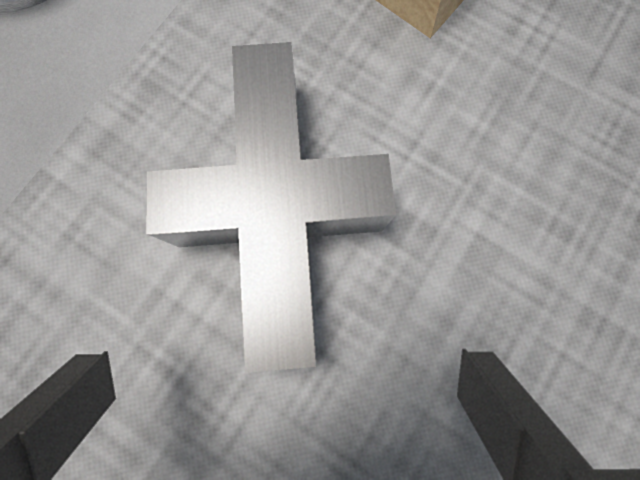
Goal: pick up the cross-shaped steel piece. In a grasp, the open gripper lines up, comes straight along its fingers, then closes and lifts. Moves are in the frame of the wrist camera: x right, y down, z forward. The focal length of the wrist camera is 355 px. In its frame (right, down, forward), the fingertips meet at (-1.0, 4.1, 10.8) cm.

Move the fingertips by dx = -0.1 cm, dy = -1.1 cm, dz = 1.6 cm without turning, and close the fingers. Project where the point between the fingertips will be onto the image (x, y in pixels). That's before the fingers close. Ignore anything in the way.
(287, 325)

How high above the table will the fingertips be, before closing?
2.5 cm

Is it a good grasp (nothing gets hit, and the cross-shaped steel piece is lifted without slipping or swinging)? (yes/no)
no

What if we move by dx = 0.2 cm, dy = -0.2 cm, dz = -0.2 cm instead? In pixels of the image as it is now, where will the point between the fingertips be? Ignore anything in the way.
(291, 371)
